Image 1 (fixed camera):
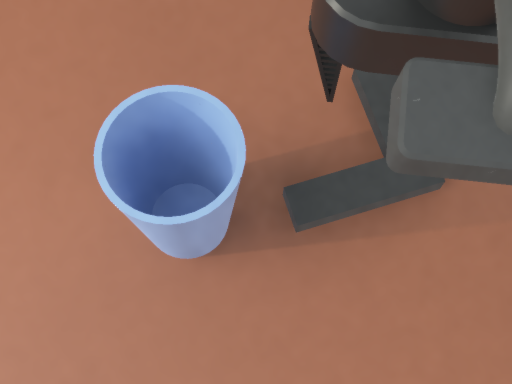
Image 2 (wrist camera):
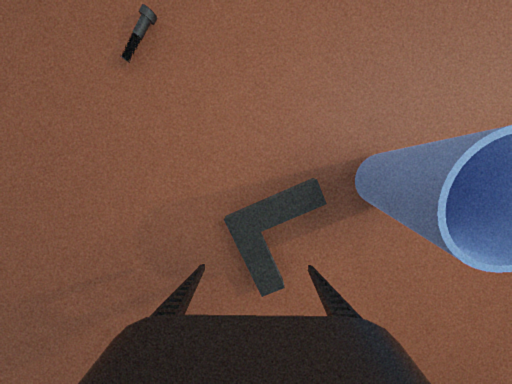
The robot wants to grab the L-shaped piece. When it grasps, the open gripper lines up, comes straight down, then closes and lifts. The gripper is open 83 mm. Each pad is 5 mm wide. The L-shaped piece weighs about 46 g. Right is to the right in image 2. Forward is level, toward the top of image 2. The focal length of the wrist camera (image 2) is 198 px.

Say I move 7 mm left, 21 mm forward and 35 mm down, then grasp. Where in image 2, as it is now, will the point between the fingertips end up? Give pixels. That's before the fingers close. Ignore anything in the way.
[249, 227]

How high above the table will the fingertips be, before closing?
6 mm

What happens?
It's held firmly, and lifts cleanly.

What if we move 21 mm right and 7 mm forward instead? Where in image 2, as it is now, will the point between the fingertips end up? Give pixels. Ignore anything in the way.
[282, 259]

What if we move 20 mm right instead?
[281, 267]

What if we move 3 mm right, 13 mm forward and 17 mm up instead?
[260, 264]

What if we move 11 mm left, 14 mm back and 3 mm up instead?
[242, 284]

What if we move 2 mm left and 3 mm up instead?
[253, 269]
